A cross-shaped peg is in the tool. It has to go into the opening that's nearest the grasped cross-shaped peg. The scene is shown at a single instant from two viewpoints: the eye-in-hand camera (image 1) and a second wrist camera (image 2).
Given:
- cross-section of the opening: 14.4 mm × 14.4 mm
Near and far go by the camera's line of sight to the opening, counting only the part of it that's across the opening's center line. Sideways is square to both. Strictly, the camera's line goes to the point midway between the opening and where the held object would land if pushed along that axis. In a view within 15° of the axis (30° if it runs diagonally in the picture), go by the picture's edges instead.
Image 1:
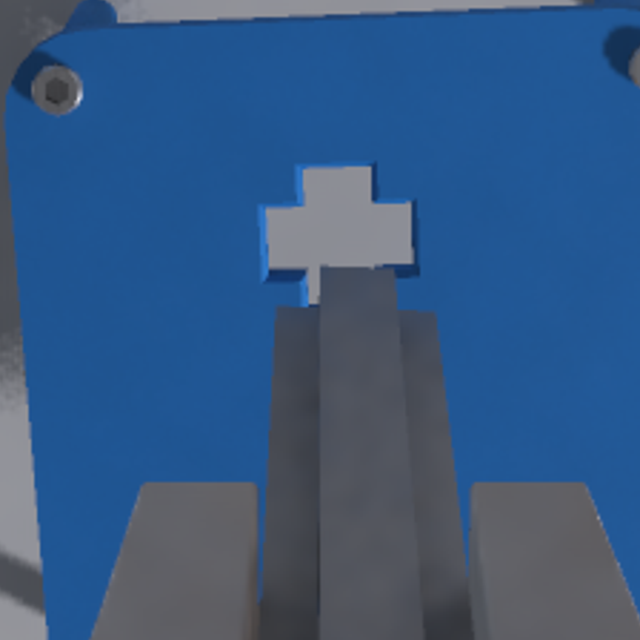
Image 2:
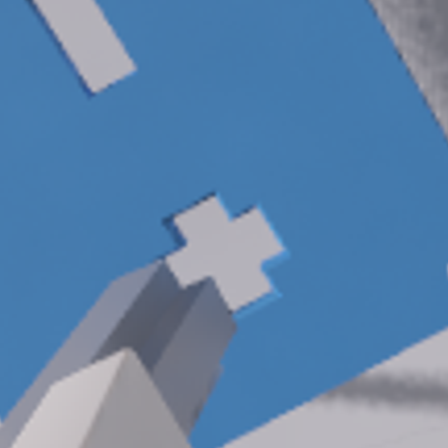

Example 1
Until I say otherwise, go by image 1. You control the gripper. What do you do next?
Swing the cross-shaped peg's tail end 2.7° toward the top of the picture, pivoting on its leading end. Twist it 4.5° counterclockwise, as seen from its tail end. Move the cross-shaped peg 1.5 mm left and 2.0 mm toward the top of the picture. Then slide it straight in.
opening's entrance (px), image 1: (339, 240)
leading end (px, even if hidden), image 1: (354, 340)
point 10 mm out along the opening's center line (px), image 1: (338, 267)
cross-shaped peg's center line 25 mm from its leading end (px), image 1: (357, 443)
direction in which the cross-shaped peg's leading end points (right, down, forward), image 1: [0.00, -0.39, 0.92]
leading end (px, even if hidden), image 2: (169, 323)
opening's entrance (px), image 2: (221, 258)
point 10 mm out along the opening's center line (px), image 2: (211, 283)
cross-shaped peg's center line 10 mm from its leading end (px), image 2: (152, 350)
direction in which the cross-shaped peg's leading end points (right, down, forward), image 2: [0.00, -0.34, 0.94]
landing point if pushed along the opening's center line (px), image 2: (203, 250)
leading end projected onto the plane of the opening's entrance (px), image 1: (354, 260)
